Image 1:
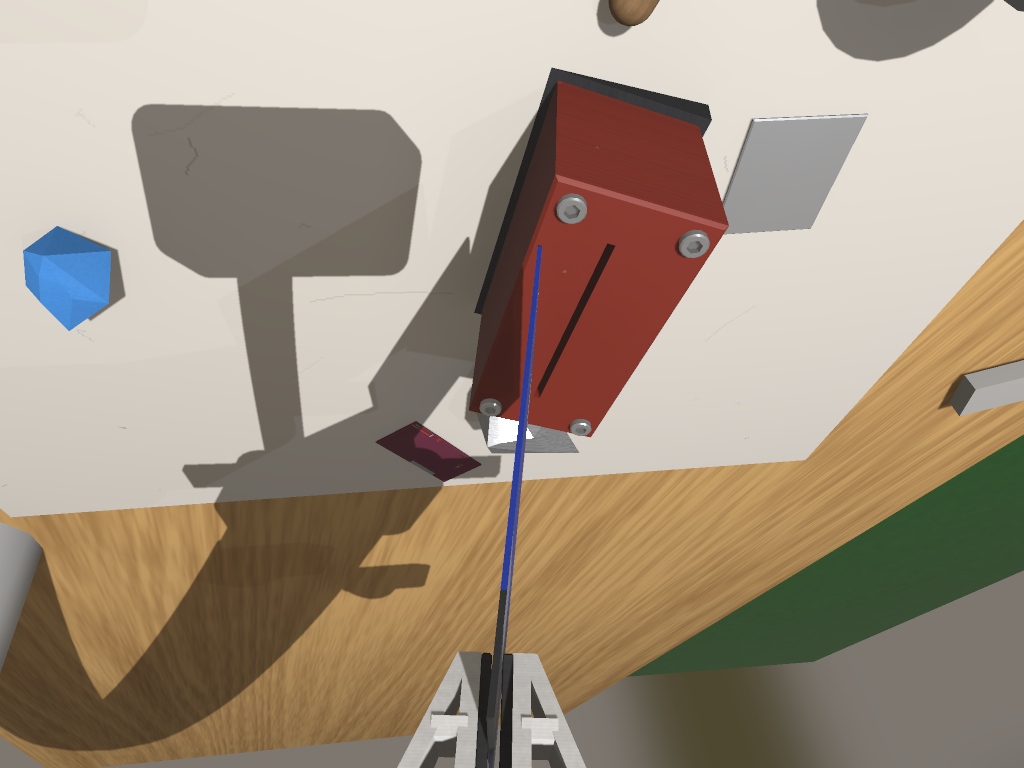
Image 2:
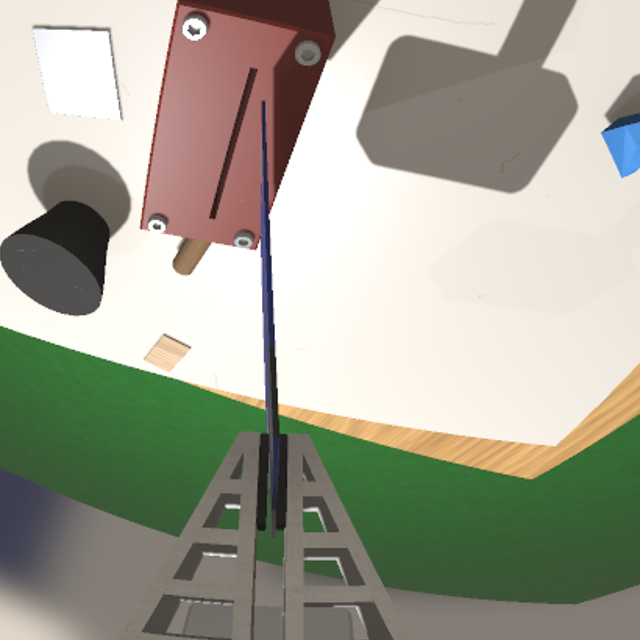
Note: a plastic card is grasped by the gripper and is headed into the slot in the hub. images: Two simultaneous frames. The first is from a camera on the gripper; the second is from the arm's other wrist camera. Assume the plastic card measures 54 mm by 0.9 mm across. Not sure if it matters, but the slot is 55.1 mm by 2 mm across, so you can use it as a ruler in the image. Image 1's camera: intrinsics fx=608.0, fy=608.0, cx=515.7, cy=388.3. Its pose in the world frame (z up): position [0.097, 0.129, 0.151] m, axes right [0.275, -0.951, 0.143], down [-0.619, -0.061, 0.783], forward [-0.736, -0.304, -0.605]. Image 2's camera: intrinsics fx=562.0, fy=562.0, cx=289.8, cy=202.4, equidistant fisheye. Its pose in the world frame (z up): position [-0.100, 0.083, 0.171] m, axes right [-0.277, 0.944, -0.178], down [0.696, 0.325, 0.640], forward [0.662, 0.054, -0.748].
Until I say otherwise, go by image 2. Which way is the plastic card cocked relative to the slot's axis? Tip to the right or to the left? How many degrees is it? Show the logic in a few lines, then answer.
Tip at [262, 185]
50 mm back along its center line: [267, 337]
If it were straight, that would be at [259, 343]
The difference has a component of 7.6 px to the right
At about 4.74 px/mm, that's 7.6 / 4.74 = 1.6 mm
Its back end leans asin(1.6 / 50) = 2° that way, so its tip points to the left
So: 2° left
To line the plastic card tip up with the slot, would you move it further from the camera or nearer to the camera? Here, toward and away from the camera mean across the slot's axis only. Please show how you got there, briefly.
Image 2: tip at [262, 185], slot at [230, 151]
Image 1: tip at [533, 336], slot at [568, 331]
Let g be the gap along the axis, d the offset away from image 2's camera, and s the offset to the right in image 2
s ≈ 9.4 mm
In image 2 it looks 8.4 mm out along the axis: 0.63 g + 0.78 d - 0.04 s = 8.4
In image 1 it looks 1.1 mm out along the axis: 0.69 g - 0.72 d - 0.12 s = 1.1
Solving: g = 8.1 mm, d = 4.7 mm
So: nearer
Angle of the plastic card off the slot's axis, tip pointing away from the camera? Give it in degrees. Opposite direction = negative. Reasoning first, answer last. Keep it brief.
If it were straight, the plastic card would be seen about 42° from end-on
It's seen about 39° from end-on
Its back end leans 42 - 39 = 3° nearer to the camera, so its tip points further from the camera
So: +3
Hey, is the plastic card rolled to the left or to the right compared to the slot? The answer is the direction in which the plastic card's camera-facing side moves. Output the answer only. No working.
left
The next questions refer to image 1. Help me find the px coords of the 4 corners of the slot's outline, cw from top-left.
[606, 244], [614, 247], [539, 397], [533, 395]
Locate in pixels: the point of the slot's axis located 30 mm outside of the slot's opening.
[569, 425]
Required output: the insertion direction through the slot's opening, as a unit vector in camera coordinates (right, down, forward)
[0.05, -0.75, 0.65]
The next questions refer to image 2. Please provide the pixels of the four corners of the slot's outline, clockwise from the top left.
[249, 68], [257, 70], [215, 218], [209, 217]
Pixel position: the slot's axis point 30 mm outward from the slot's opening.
[223, 230]
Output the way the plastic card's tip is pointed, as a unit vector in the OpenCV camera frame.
[-0.06, -0.66, 0.75]
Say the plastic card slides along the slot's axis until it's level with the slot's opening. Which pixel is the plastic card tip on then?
[263, 166]
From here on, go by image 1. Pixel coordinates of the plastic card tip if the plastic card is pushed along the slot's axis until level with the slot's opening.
[534, 313]
